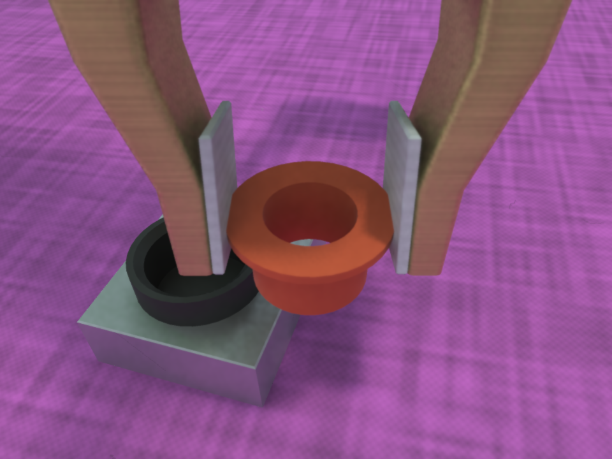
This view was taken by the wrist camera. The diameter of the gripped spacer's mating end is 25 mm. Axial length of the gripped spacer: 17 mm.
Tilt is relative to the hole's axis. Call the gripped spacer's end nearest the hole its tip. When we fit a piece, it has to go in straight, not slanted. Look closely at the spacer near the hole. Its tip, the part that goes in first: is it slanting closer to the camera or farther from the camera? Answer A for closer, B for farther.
B
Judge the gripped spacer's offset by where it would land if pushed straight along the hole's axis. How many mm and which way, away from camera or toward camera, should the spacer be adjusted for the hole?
16.6 mm away from the camera.
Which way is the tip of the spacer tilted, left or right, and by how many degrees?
Left, 2 degrees
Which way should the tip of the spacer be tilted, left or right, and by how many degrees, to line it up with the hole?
Right, 2 degrees
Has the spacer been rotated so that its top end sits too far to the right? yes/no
yes
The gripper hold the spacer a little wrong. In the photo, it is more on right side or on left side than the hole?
Right side
